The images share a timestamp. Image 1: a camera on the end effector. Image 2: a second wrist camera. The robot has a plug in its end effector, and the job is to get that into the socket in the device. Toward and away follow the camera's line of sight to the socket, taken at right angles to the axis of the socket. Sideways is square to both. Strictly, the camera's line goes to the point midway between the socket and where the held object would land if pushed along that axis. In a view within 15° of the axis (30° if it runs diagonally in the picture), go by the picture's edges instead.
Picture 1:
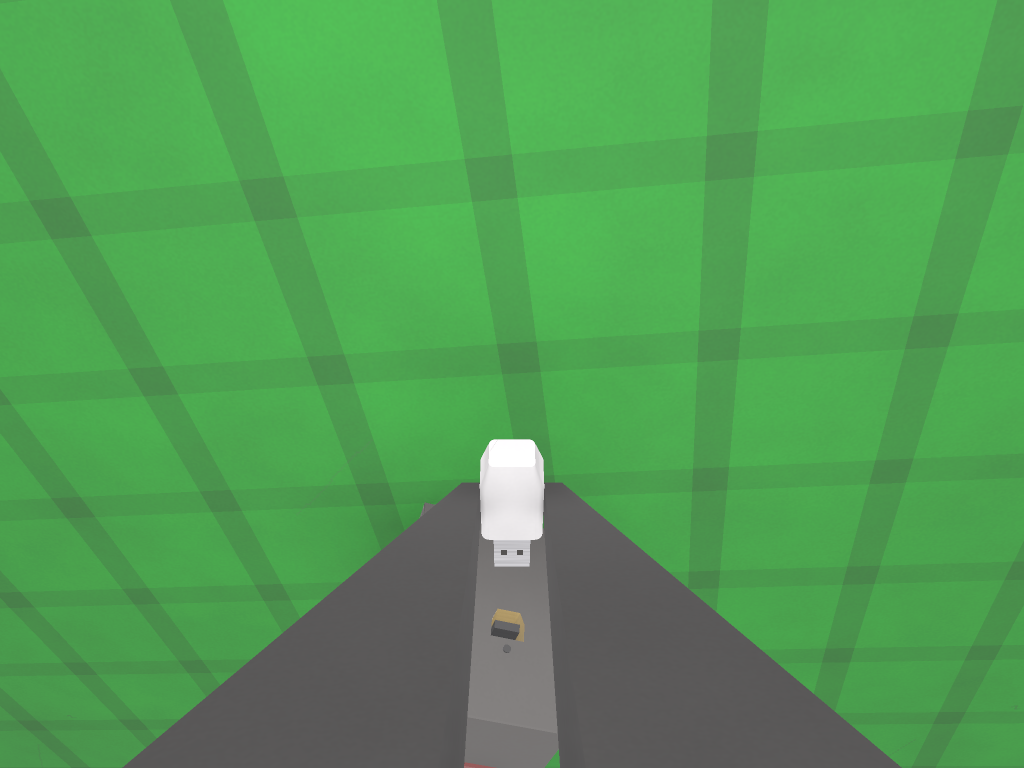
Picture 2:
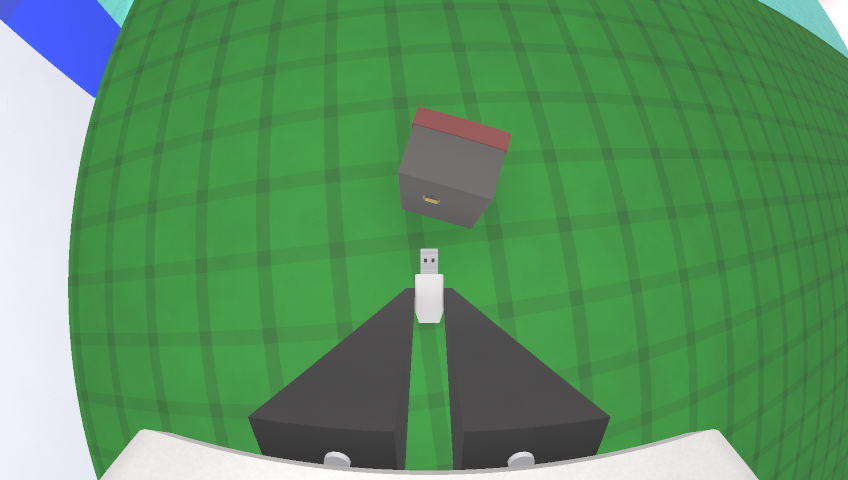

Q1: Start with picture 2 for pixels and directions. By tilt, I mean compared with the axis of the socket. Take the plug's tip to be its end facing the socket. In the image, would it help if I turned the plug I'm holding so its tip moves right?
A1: Yes
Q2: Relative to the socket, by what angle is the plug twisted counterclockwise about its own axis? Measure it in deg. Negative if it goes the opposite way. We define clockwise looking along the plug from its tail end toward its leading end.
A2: 3.0
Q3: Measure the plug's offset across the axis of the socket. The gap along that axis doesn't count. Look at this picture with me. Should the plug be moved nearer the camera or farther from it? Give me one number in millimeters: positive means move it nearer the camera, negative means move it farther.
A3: +4.0 mm
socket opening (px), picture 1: (508, 624)
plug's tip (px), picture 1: (511, 553)
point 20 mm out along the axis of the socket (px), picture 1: (531, 580)
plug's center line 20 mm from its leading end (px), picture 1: (511, 498)
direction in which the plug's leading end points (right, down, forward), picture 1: [0.00, 0.74, 0.68]
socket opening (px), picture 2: (431, 200)
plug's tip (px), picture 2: (429, 249)
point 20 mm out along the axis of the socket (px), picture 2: (419, 239)
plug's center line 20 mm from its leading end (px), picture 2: (429, 292)
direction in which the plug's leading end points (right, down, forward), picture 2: [0.00, -0.98, 0.20]
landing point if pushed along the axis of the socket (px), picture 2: (442, 205)
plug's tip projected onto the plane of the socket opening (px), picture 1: (486, 605)
